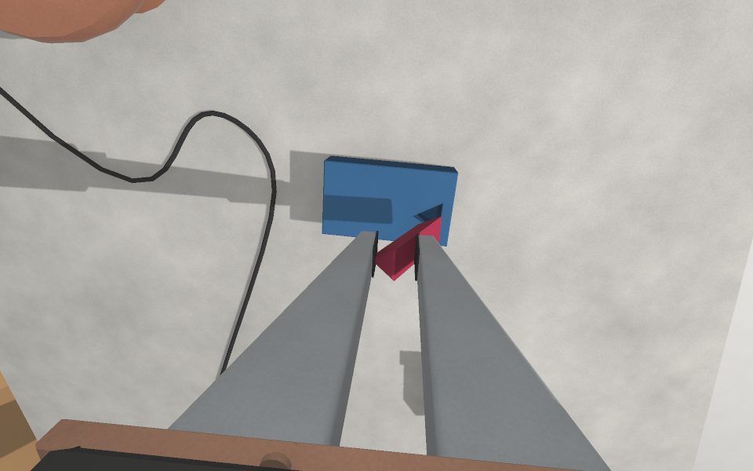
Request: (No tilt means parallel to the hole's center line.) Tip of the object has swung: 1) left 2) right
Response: 2
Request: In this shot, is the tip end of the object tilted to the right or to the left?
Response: It's tilted to the right.
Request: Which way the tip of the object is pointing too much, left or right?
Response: It points too much to the right.
